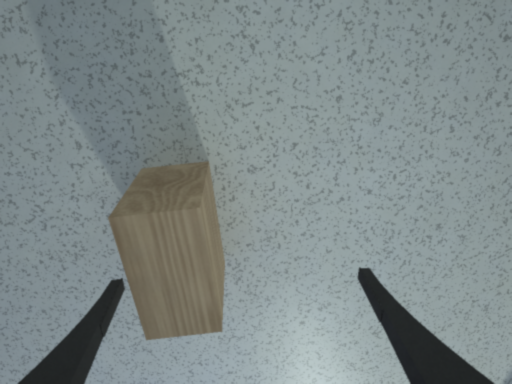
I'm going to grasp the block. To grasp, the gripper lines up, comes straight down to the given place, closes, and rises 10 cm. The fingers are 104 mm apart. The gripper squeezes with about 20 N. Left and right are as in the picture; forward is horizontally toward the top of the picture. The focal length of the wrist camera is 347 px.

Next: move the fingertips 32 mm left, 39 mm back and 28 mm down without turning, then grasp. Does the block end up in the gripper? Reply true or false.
false

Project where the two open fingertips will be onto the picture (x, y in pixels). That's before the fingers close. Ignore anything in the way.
(90, 307) and (277, 298)
